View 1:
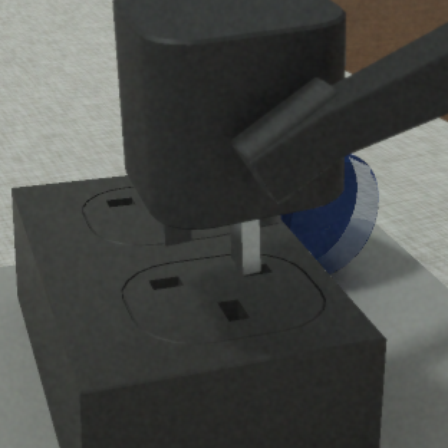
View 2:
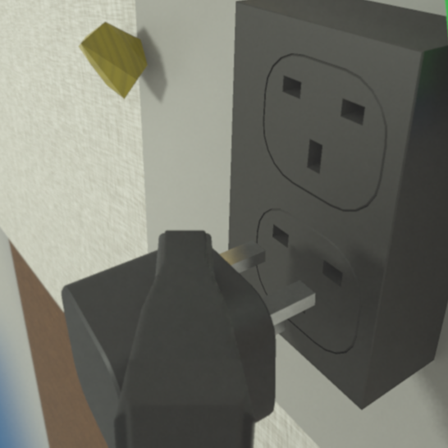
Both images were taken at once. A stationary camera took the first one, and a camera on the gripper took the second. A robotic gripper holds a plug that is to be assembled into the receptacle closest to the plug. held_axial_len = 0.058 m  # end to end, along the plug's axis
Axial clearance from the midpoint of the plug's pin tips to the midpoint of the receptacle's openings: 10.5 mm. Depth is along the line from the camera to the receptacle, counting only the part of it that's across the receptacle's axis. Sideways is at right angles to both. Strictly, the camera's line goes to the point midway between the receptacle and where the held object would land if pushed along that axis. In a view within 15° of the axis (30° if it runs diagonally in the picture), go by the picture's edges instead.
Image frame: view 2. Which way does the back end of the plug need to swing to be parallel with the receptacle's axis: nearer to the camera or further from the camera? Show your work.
Leading end at (282, 295)
50 mm back along its center line: (126, 370)
If it were straight, that would be at (130, 370)
The difference has a component of 4.8 px further from the camera
At about 1.17 px/mm, that's 4.8 / 1.17 = 4.1 mm
Its back end leans asin(4.1 / 50) = 5° that way, so its leading end points nearer to the camera
=> Nearer
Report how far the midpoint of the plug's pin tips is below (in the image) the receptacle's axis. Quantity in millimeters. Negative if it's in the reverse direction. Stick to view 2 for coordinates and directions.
1.8
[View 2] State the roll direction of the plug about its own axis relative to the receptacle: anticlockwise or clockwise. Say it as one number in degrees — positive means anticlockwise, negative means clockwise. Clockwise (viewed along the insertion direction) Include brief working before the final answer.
Across its leading end, its midline runs from (254, 269) to (315, 325)
Matched to the receptacle, that would run from (254, 269) to (315, 326)
So it's rolled about 1° anticlockwise
=> 1
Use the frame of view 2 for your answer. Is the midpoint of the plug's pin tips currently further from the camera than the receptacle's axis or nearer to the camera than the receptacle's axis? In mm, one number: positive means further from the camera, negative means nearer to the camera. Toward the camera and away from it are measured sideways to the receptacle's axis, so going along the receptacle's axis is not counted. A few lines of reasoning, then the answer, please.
View 2: leading end at (282, 295), receptacle at (302, 279)
View 1: leading end at (234, 250), receptacle at (223, 294)
Let g be the gap along the axis, d the offset away from view 2's camera, and s the offset downward in view 2
s ≈ 1.8 mm
In view 2 it looks 7.4 mm out along the axis: 0.82 g + 0.58 d = 7.4
In view 1 it looks 9.9 mm out along the axis: 0.88 g - 0.44 d - 0.18 s = 9.9
Solving: g = 10.5 mm, d = -2.1 mm
=> -2.1
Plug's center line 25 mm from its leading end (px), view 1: (231, 150)
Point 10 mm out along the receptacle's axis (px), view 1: (223, 255)
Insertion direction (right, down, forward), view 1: [-0.03, 0.95, 0.31]
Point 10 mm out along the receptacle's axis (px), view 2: (277, 291)
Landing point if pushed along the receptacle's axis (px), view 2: (308, 282)
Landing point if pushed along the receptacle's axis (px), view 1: (234, 292)
